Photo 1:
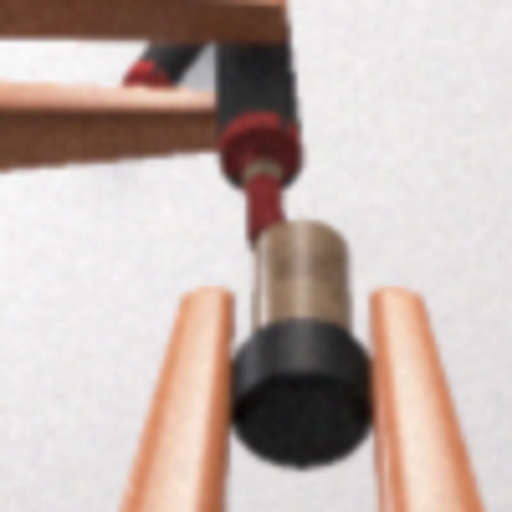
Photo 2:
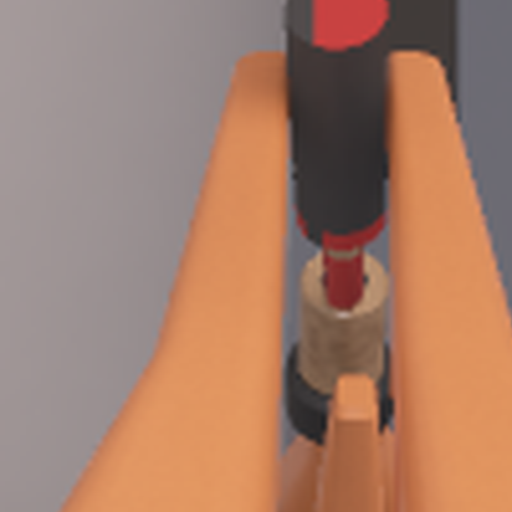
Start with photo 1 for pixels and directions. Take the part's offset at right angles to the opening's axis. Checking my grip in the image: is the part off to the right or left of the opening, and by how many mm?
Left, 3.3 mm

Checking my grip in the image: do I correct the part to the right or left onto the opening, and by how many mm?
Right, 3.3 mm

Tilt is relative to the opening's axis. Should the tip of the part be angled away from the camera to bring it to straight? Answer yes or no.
yes

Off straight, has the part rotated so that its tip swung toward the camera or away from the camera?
Toward the camera

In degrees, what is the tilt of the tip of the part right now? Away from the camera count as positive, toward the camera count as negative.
-2°

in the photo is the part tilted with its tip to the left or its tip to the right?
right

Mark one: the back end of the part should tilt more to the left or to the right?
right

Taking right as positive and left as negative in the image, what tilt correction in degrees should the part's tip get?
-3°
